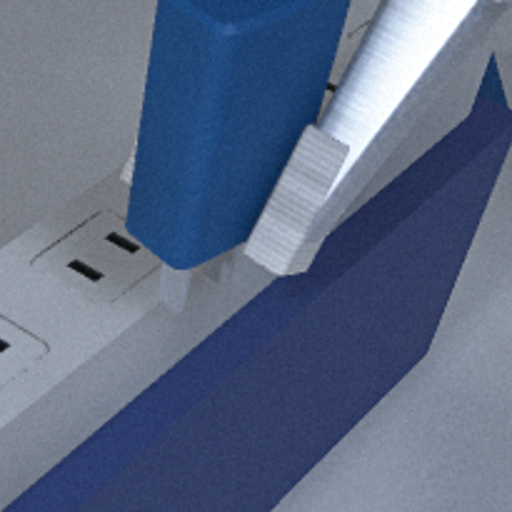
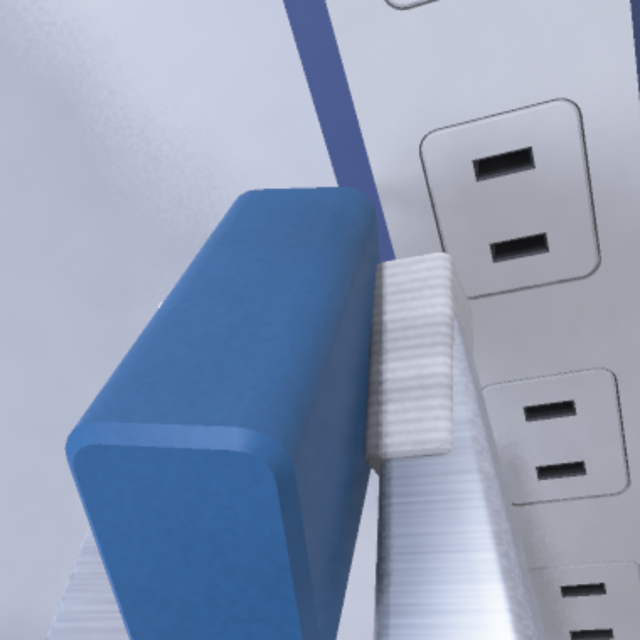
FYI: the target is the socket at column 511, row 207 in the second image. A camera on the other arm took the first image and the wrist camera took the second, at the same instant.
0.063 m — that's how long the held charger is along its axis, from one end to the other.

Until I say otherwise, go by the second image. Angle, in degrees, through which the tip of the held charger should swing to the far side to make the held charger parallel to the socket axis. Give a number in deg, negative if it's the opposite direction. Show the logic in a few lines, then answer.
If it were straight, the held charger would be seen about 26° from end-on
It's seen about 27° from end-on
Its tail end leans 27 - 26 = 1° to the far side, so its tip points to the near side
Answer: 1
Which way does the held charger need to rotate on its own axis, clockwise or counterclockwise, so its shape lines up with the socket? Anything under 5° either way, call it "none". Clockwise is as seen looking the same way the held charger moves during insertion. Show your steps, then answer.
Across its tip, its midline runs from (315, 245) to (358, 244)
Matched to the socket, that would run from (316, 249) to (358, 240)
So it's rolled about 11° clockwise
Answer: Counterclockwise
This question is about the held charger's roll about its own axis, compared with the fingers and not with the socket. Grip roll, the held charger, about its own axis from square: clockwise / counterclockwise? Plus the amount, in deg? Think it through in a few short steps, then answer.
Across its tip, its midline runs from (315, 245) to (358, 244)
Square in the fingers, that would run from (316, 249) to (358, 240)
So it's rolled about 11° clockwise
Answer: 11° clockwise
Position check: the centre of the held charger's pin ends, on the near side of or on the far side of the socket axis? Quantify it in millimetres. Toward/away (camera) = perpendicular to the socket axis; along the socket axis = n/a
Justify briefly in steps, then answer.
The second image: tip at (336, 245), socket at (511, 207)
The first image: tip at (193, 292), socket at (104, 256)
Let g be the gap along the axis, d the offset away from the second image's camera, and s the offset to the right in the second image
s ≈ -23.6 mm
In the second image it looks 1.7 mm out along the axis: 0.38 g + 0.89 d + 0.24 s = 1.7
In the first image it looks -5.5 mm out along the axis: 0.79 g + 0.35 d + 0.5 s = -5.5
Solving: g = 5.3 mm, d = 6.0 mm
Answer: 6.0 mm to the far side
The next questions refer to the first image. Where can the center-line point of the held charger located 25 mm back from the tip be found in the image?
(215, 186)
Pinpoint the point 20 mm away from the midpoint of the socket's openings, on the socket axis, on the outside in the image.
(112, 174)
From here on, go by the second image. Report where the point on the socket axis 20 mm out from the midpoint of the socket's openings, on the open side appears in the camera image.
(518, 271)
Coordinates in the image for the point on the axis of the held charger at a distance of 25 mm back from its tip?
(300, 336)
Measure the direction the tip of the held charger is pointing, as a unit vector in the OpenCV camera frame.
[0.20, -0.55, 0.81]
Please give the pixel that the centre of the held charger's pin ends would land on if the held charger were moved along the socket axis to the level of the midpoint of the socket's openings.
(341, 229)
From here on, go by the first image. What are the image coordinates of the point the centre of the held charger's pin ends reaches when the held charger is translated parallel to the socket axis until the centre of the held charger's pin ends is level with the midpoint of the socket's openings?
(189, 313)
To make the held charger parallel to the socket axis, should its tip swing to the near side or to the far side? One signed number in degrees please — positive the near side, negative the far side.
1
